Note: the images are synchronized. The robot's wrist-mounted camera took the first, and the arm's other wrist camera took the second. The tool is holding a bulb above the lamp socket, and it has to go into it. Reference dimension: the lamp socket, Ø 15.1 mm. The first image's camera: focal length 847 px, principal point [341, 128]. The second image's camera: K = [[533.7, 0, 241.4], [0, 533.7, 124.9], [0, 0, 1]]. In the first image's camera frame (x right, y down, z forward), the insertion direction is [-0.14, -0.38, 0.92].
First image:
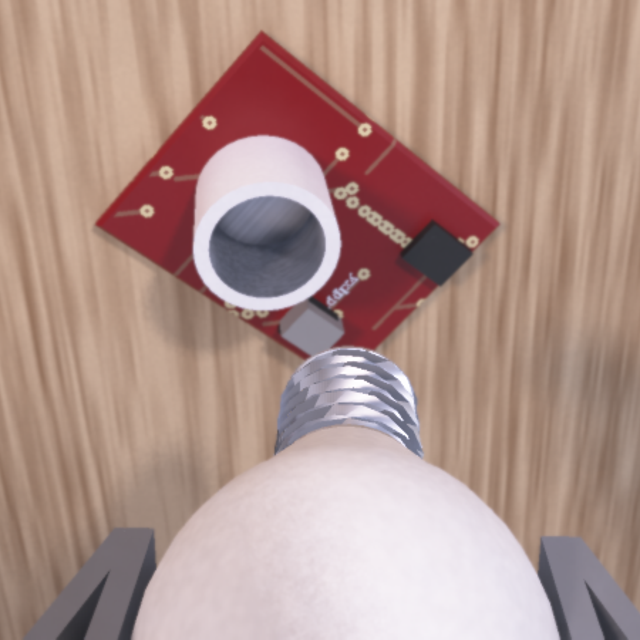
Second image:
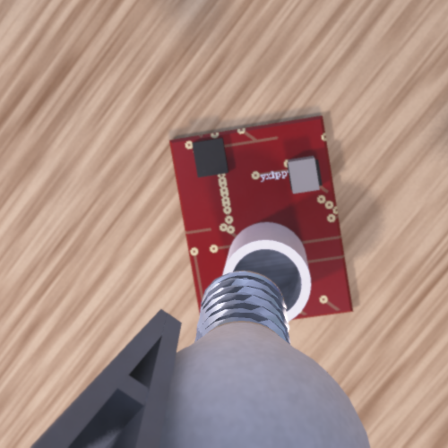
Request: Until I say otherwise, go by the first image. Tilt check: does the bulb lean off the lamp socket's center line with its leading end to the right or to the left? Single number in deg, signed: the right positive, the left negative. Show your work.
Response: Leading end at [348, 403]
20 mm back along its center line: [346, 549]
If it were straight, that would be at [385, 572]
The difference has a component of 34.6 px to the left
At about 12.61 px/mm, that's 34.6 / 12.61 = 2.7 mm
Its tail end leans asin(2.7 / 20) = 8° that way, so its leading end points to the right
Final answer: 8

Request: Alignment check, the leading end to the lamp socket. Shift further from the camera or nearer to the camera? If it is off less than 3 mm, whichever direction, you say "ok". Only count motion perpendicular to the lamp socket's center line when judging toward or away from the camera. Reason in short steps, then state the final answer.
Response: The first image: leading end at [348, 403], lamp socket at [267, 248]
The second image: leading end at [243, 306], lamp socket at [266, 283]
Let g be the gap along the axis, d the offset away from the first image's camera, and s the offset to the right in the first image
s ≈ 6.1 mm
In the first image it looks 16.6 mm out along the axis: 0.5 g + 0.86 d - 0.05 s = 16.6
In the second image it looks 3.8 mm out along the axis: 0.35 g - 0.82 d - 0.46 s = 3.8
Solving: g = 27.5 mm, d = 3.7 mm
Final answer: nearer

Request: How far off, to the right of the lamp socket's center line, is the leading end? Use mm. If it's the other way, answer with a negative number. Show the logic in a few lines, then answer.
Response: Leading end at [348, 403], lamp socket at [267, 248]
Gap along the axis ≈ 27.2 mm
Pushed straight in, it lands at [318, 263]
Its miss has a component of 47.3 px to the right
Scale that way ≈ 7.72 px/mm
Offset = 47.3 / 7.72 = 6.1 mm
Final answer: 6.1

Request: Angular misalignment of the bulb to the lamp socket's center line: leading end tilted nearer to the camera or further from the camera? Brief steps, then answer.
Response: Leading end at [348, 403]
20 mm back along its center line: [346, 549]
If it were straight, that would be at [385, 572]
The difference has a component of 25.6 px nearer to the camera
At about 9.07 px/mm, that's 25.6 / 9.07 = 2.8 mm
Its tail end leans asin(2.8 / 20) = 8° that way, so its leading end points further from the camera
Final answer: further
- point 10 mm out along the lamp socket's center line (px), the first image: [272, 291]
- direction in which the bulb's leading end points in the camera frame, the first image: [0.02, -0.26, 0.97]
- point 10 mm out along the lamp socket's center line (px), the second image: [265, 302]
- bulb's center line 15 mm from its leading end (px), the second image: [241, 372]
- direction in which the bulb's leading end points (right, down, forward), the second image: [0.02, -0.26, 0.97]
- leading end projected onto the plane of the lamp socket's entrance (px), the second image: [250, 254]
